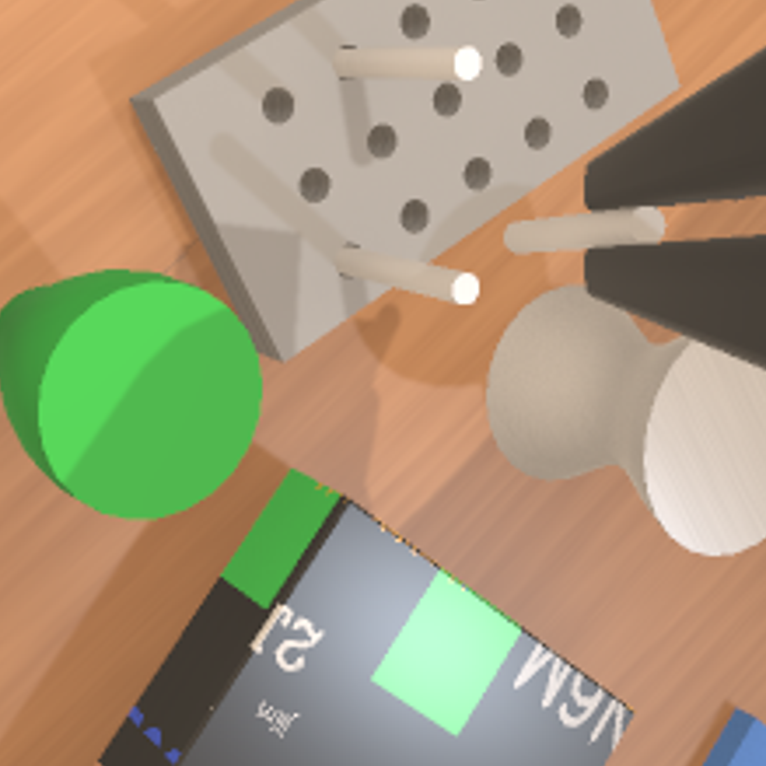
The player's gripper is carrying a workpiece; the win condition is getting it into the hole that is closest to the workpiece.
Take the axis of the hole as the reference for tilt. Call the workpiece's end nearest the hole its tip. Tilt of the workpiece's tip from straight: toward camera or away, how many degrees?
Away, 17°
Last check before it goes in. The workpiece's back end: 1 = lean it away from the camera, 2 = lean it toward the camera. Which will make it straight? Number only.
1
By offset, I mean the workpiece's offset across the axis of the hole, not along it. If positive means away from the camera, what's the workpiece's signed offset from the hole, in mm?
-2.5 mm
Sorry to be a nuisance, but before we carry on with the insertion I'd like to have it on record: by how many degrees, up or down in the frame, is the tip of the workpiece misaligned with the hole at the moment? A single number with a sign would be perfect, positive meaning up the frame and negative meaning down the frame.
-6°
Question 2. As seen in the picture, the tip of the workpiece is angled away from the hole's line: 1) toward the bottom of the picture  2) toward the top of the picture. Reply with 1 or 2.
1
